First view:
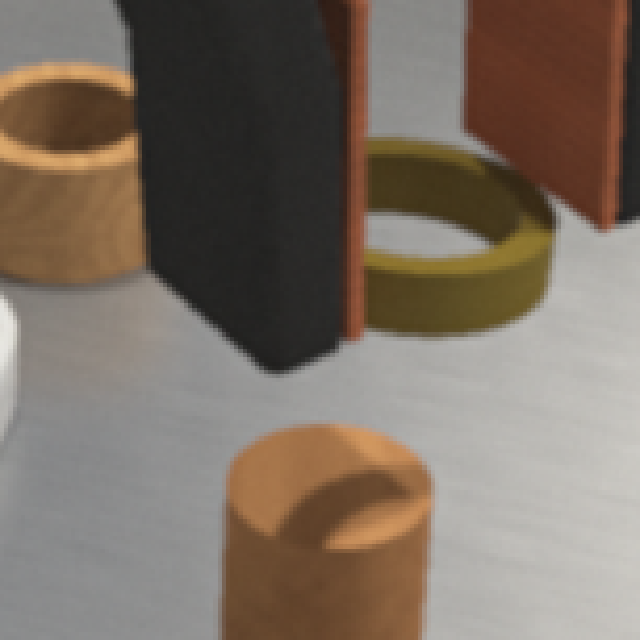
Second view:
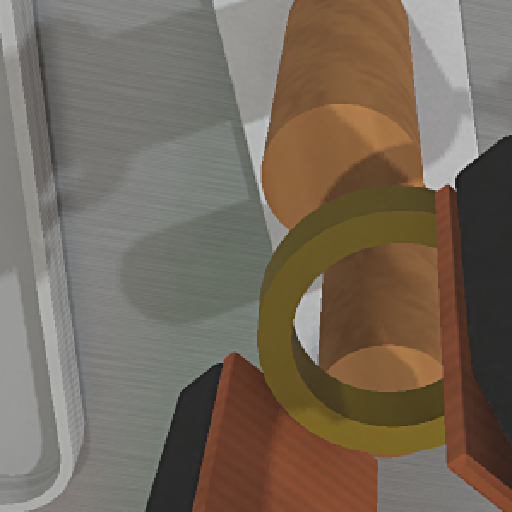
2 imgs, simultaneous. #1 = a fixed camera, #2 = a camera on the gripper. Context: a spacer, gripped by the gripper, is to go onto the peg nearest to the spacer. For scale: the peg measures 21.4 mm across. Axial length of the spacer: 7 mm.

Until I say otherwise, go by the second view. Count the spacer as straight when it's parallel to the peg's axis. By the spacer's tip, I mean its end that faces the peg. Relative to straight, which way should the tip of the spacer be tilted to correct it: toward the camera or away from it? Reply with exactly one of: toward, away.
toward
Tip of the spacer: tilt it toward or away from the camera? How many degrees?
Toward, 5°
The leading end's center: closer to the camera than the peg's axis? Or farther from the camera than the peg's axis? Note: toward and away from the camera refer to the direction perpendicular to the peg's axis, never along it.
farther
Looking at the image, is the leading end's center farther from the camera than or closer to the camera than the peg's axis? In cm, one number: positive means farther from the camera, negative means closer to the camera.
0.1
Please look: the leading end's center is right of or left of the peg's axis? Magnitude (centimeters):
right, 0.6 cm
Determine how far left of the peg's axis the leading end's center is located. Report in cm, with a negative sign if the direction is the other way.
-0.6
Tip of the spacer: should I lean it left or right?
Right.
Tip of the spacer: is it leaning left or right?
Left.
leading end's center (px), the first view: (401, 266)
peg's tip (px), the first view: (329, 484)
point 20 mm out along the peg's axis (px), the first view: (339, 320)
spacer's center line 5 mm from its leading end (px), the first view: (407, 221)
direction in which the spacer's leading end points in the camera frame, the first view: [-0.12, 0.95, 0.30]
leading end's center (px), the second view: (392, 306)
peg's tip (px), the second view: (342, 178)
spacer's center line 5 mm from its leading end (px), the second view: (396, 329)
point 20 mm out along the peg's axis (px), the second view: (339, 258)
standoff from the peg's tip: 2.8 cm
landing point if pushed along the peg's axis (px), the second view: (388, 188)
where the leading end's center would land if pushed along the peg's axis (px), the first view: (386, 499)
